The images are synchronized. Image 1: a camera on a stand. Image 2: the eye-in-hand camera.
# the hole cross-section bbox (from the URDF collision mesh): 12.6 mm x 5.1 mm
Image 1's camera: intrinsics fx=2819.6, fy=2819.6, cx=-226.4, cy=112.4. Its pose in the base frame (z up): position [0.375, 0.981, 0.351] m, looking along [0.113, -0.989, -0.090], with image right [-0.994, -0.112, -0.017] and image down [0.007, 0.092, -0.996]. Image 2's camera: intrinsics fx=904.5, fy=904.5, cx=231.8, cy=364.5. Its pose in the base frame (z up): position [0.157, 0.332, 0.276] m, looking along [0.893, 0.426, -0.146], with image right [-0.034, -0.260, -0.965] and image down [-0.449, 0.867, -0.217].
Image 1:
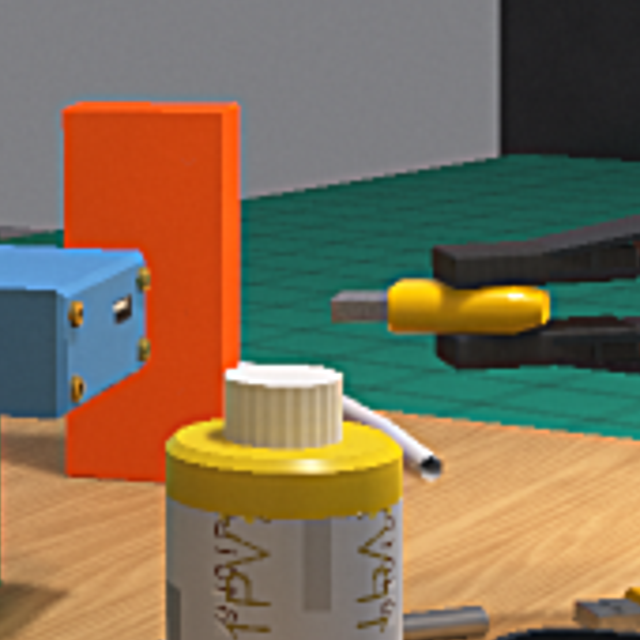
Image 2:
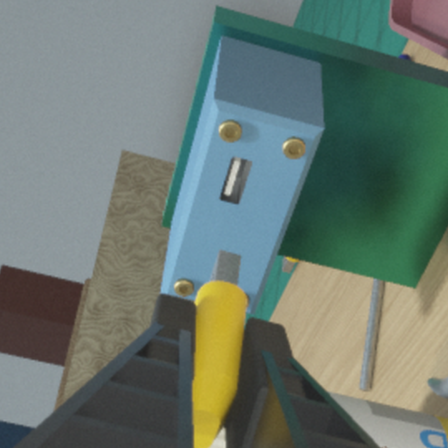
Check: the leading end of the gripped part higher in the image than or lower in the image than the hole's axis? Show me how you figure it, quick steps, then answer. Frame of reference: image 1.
Leading end at (336, 306), hole at (122, 310)
Gap along the axis ≈ 44.3 mm
Pushed straight in, it lands at (130, 296)
Its miss has a component of 14.6 px toward the top of the picture
Scale that way ≈ 4.71 px/mm
Offset = 14.6 / 4.71 = 3.1 mm
=> higher
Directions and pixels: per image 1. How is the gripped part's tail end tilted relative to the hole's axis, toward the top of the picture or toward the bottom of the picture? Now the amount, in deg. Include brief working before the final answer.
Leading end at (336, 306)
30 mm back along its center line: (483, 307)
If it were straight, that would be at (483, 313)
The difference has a component of 6.1 px toward the top of the picture
At about 4.94 px/mm, that's 6.1 / 4.94 = 1.2 mm
Its tail end leans asin(1.2 / 30) = 2° that way, so its leading end points toward the bottom of the picture
=> up, 2°
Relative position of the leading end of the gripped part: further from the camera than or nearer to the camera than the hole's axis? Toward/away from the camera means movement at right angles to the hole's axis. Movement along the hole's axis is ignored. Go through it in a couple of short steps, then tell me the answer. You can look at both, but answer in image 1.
Image 1: leading end at (336, 306), hole at (122, 310)
Image 2: leading end at (222, 275), hole at (235, 181)
Let g be the gap along the axis, d the offset away from image 1's camera, and s the offset downward in image 1
s ≈ -3.1 mm
In image 1 it looks 43.9 mm out along the axis: 0.96 g + 0.29 d = 43.9
In image 2 it looks 18.4 mm out along the axis: 0.53 g - 0.79 d + 0.3 s = 18.4
Solving: g = 44.2 mm, d = 5.2 mm
=> further
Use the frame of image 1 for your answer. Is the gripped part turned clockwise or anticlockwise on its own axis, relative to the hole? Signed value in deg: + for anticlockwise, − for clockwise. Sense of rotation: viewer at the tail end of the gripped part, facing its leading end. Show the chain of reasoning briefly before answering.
Across its leading end, its midline runs from (336, 295) to (337, 316)
Matched to the hole, that would run from (336, 295) to (337, 316)
So it's rolled about 0°
=> 0
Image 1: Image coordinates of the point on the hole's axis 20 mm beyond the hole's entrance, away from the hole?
(215, 314)
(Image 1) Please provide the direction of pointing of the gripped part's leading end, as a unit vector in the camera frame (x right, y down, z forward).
[-0.91, 0.02, 0.41]
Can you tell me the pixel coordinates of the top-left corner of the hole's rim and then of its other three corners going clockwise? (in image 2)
(232, 155), (253, 161), (239, 205), (218, 200)
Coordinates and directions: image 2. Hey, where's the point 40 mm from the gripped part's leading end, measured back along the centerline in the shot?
(200, 421)
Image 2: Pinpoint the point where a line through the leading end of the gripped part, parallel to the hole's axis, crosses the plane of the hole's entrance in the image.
(232, 158)
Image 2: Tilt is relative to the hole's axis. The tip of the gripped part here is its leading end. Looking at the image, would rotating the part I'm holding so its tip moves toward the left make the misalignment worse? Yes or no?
No
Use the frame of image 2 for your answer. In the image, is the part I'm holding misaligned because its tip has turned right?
Yes
